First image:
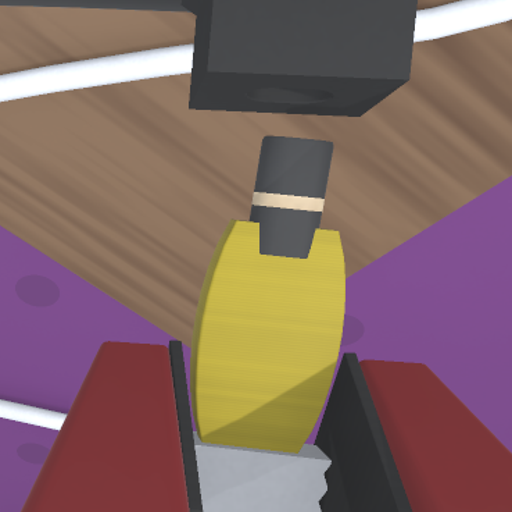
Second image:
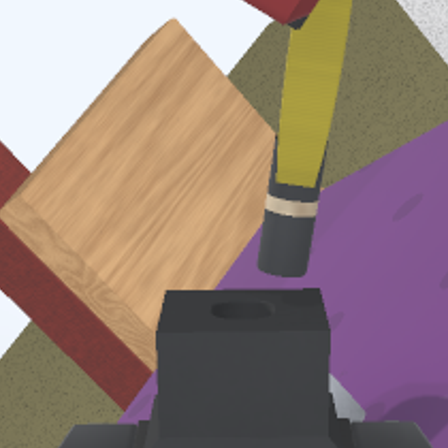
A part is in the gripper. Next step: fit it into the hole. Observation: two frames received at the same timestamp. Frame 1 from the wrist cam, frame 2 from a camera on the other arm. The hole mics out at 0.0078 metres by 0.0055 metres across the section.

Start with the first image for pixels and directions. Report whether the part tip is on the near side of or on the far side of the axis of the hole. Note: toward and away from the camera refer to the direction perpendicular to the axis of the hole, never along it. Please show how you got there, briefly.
The first image: tip at (298, 139), hole at (288, 95)
The second image: tip at (281, 268), hole at (242, 309)
Let g be the gap along the axis, d the offset away from the first image's camera, and s the offset to the right in the first image
s ≈ 1.2 mm
In the first image it looks 4.1 mm out along the axis: 0.97 g + 0.23 d = 4.1
In the second image it looks 3.6 mm across the axis (right is positive): 0.98 d - 0.19 s = 3.6
Solving: g = 3.3 mm, d = 3.9 mm
Answer: Far side

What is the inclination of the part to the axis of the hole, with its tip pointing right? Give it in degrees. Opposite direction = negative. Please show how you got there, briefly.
Tip at (298, 139)
30 mm back along its center line: (248, 432)
If it were straight, that would be at (270, 441)
The difference has a component of 22.2 px left
At about 10.12 px/mm, that's 22.2 / 10.12 = 2.2 mm
Its back end leans asin(2.2 / 30) = 4° that way, so its tip points right
Answer: 4

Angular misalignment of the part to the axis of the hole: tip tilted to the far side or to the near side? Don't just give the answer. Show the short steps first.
If it were straight, the part would be seen about 79° from end-on
It's seen about 87° from end-on
Its back end leans 87 - 79 = 8° to the far side, so its tip points to the near side
Answer: Near side

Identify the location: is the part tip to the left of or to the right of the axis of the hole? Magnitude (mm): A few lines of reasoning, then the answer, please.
Tip at (298, 139), hole at (288, 95)
Gap along the axis ≈ 3.3 mm
Pushed straight in, it lands at (301, 105)
Its miss has a component of 13.4 px right
Scale that way ≈ 10.87 px/mm
Offset = 13.4 / 10.87 = 1.2 mm
Answer: 1.2 mm right

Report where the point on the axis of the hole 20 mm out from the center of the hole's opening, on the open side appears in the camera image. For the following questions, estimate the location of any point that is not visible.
(269, 307)

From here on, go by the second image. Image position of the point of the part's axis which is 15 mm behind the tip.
(308, 96)

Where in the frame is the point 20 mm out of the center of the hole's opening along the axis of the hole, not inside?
(241, 75)

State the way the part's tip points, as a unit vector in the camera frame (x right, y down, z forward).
[-0.12, 0.89, 0.44]

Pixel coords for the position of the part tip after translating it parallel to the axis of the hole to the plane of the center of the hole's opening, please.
(281, 303)

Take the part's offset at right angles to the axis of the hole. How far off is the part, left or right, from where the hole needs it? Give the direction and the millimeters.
3.5 mm right

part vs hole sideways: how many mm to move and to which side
3.5 mm, left
